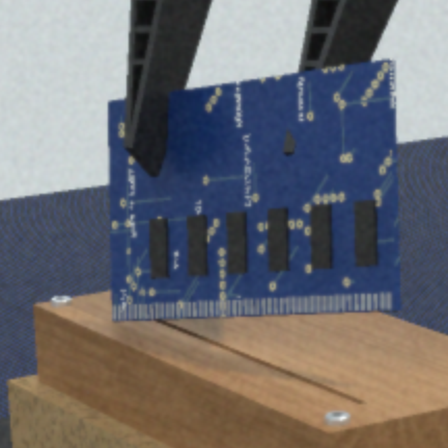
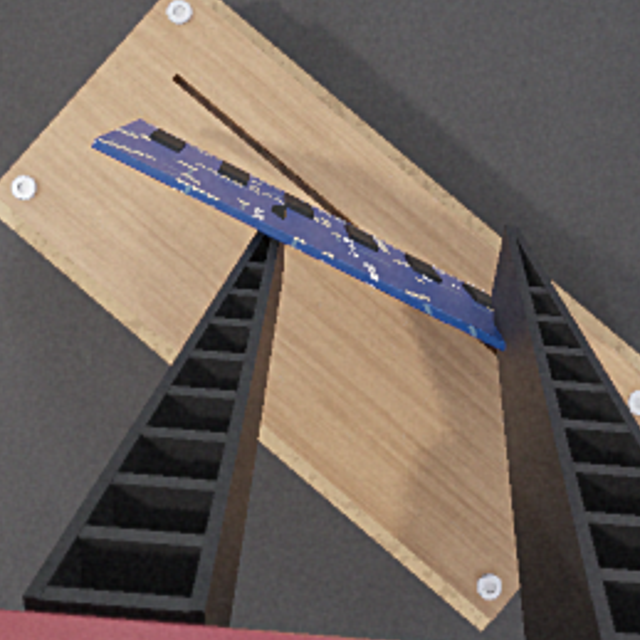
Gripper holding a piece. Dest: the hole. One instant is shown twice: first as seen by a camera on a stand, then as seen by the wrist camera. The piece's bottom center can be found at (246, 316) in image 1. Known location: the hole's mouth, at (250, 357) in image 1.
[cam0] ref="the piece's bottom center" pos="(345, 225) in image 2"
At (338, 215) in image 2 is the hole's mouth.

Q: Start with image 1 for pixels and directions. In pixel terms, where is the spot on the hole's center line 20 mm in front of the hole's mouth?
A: (246, 273)
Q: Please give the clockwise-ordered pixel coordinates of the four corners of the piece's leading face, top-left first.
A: (118, 321), (387, 311), (392, 311), (123, 321)
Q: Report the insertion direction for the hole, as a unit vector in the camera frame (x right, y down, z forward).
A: [0.05, 0.98, 0.21]
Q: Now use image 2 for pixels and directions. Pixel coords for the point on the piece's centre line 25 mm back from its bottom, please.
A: (355, 247)
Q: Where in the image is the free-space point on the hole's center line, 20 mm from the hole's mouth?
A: (339, 206)
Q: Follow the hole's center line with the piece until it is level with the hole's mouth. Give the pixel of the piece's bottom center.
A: (345, 229)
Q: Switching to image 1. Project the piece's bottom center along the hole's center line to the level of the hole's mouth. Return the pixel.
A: (248, 354)
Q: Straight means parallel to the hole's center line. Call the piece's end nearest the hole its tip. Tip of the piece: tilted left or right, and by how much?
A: Left by 2°
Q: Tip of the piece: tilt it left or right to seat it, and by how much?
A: Right by 2°
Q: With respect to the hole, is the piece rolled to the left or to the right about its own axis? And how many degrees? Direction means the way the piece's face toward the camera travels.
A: right, 14 deg
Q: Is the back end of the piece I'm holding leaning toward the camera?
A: No.
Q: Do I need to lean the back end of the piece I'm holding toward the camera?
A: Yes.
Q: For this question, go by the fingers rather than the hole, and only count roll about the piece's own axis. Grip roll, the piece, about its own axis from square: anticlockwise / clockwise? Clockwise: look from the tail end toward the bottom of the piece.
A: clockwise
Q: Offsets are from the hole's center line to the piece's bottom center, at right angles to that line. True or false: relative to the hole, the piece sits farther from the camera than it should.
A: True
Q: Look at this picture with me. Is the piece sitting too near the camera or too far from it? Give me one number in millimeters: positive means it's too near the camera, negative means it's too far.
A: -3 mm
